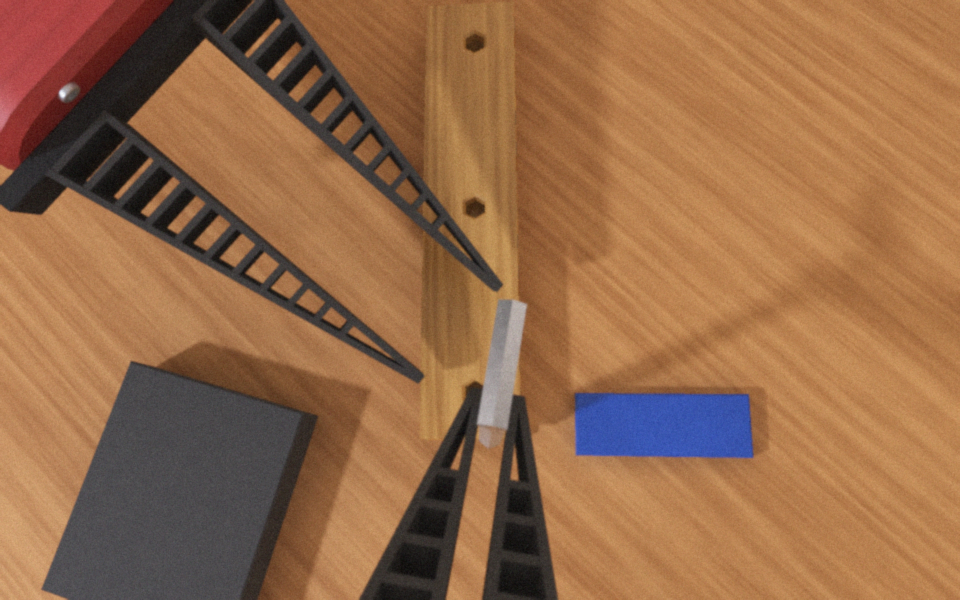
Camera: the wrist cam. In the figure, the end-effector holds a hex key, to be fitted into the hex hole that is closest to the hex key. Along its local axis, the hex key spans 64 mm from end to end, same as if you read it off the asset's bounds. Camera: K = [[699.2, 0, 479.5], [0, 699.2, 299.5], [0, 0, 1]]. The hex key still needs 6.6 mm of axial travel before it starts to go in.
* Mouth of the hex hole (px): (475, 392)
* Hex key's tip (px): (490, 437)
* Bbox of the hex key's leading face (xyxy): [479, 425, 501, 448]
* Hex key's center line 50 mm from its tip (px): (493, 416)
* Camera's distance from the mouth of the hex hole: 20.4 cm
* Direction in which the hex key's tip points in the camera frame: [0.00, 0.27, 0.96]
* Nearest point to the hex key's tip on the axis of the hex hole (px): (473, 389)
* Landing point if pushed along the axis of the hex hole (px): (491, 437)
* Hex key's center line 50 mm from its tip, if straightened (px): (475, 428)
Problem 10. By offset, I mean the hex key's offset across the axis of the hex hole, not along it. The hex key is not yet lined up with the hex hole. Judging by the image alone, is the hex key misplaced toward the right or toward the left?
Toward the right
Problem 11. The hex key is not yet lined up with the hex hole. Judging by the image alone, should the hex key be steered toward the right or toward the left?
Toward the left
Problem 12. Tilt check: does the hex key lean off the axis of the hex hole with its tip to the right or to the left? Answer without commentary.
Left
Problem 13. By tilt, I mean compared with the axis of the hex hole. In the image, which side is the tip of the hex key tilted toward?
Left
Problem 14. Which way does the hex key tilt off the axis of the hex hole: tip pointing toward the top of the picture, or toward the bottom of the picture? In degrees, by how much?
Down, 3°
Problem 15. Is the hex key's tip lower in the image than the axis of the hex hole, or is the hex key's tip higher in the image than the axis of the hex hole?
Lower
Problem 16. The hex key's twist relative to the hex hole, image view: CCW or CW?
CW
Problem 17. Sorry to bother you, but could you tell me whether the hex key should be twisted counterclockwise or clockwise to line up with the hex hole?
Counterclockwise
